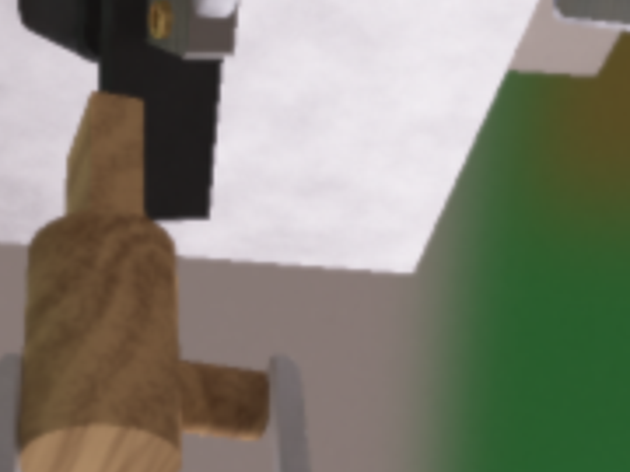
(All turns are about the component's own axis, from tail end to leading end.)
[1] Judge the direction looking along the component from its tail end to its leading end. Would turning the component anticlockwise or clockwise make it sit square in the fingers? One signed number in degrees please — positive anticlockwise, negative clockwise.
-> 14

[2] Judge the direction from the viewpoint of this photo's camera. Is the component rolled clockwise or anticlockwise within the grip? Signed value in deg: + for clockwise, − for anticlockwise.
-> 14

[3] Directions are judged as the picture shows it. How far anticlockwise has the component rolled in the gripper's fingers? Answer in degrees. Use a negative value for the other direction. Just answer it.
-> -14
